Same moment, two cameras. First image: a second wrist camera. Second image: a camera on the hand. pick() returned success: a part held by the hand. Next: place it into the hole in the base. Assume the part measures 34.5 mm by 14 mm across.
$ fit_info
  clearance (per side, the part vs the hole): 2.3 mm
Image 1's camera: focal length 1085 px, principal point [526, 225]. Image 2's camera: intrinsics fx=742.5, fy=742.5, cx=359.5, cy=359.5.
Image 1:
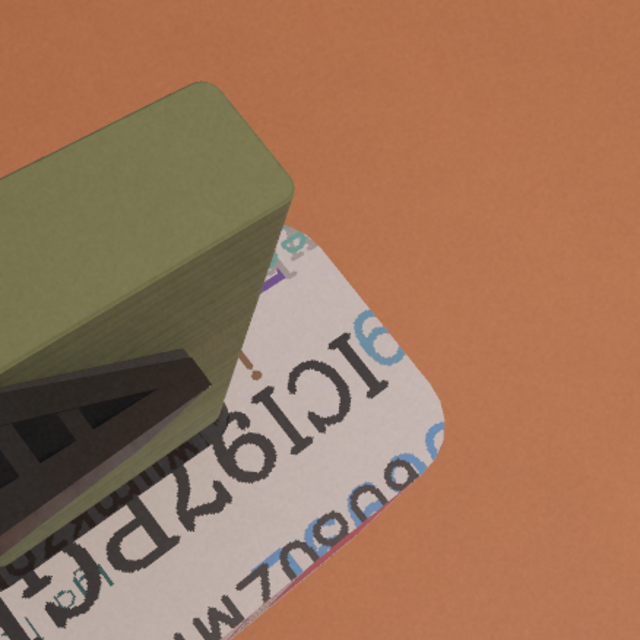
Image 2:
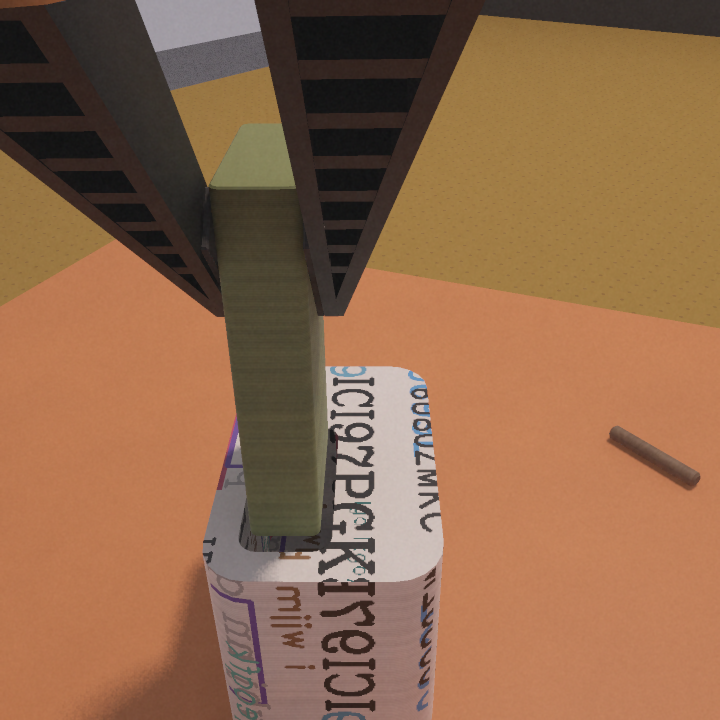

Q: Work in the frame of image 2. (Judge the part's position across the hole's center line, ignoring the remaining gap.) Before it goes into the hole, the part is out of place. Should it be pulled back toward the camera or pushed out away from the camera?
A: Pulled back

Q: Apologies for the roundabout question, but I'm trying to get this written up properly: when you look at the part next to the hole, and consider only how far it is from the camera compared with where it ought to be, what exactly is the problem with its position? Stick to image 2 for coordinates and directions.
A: It's too far from the camera
